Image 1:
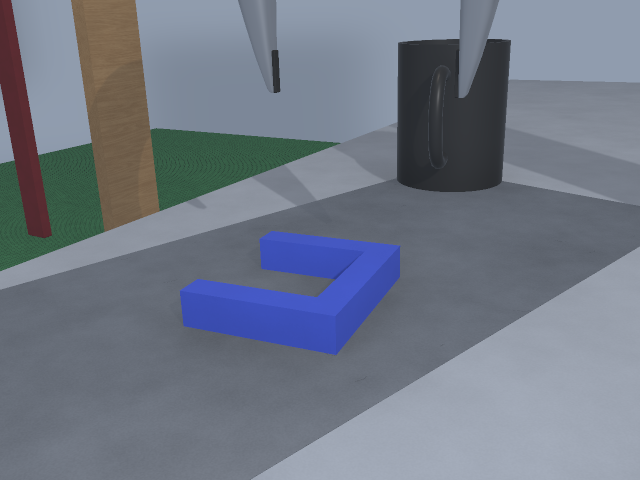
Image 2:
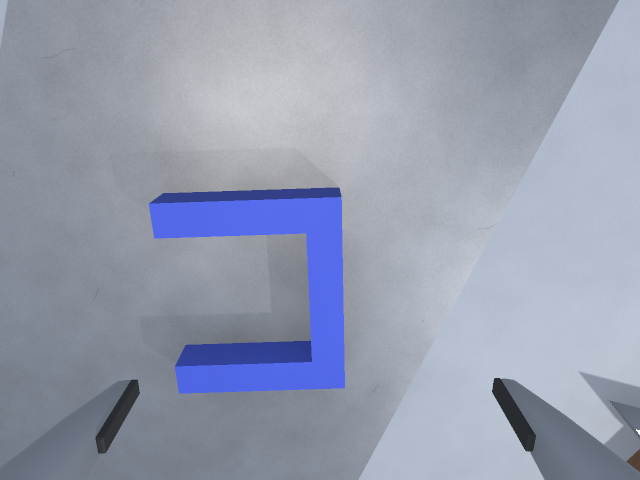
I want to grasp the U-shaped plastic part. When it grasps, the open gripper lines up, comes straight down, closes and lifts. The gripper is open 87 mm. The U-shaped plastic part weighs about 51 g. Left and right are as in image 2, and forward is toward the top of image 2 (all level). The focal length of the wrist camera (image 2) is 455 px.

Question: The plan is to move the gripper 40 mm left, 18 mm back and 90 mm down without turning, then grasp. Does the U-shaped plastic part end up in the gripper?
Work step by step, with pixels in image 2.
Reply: Open fingertips: (129, 292) and (324, 292)
Their height above the table: 9 mm
Way in: a finger hits the U-shaped plastic part at (325, 297).
Answer: No.
